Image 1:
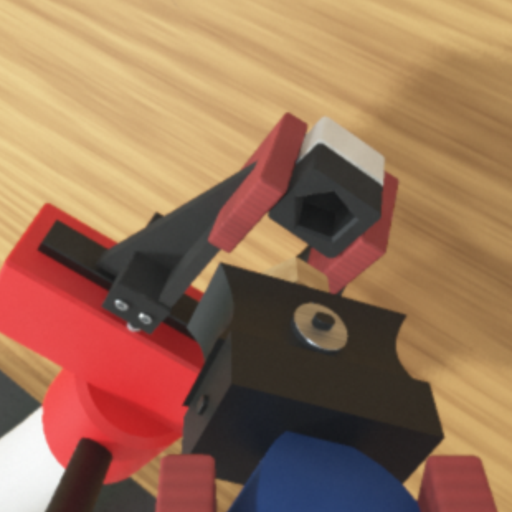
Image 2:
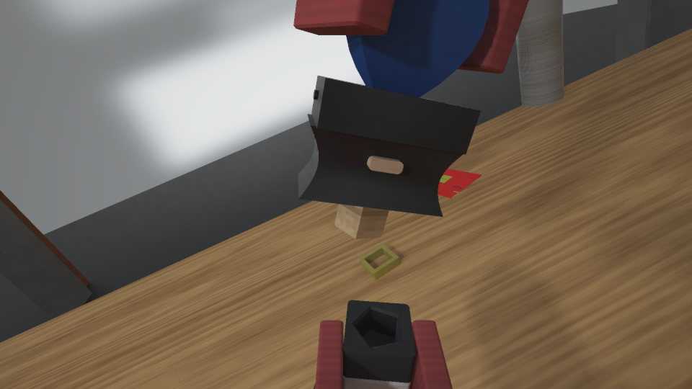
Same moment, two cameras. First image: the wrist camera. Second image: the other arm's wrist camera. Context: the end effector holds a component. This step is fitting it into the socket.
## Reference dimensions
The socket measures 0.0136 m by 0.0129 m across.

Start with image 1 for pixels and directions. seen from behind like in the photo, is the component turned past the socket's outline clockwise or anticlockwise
anticlockwise

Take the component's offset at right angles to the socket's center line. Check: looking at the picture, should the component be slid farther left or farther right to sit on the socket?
Farther right

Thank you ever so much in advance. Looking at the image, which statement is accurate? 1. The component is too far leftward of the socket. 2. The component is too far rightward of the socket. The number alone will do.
1

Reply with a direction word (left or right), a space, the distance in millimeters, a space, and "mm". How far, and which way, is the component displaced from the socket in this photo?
left 4 mm

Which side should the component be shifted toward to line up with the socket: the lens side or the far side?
the far side

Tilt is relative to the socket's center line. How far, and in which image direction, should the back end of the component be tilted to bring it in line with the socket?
12.1° to the left

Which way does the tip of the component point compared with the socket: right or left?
Left
